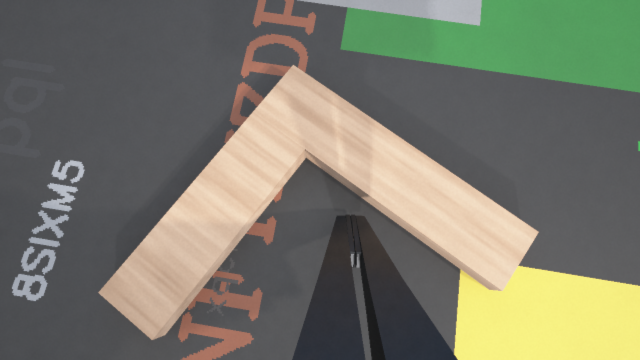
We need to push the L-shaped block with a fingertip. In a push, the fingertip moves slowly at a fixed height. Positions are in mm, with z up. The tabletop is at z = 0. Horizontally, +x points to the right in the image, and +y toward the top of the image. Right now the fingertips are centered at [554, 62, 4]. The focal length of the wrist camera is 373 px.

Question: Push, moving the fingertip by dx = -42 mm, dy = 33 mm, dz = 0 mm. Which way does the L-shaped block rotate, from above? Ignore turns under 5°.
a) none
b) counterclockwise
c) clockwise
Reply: a

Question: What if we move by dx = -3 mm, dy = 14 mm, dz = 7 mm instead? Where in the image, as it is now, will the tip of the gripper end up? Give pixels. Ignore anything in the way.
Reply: [343, 179]

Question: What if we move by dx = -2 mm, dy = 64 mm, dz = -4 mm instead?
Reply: [340, 66]
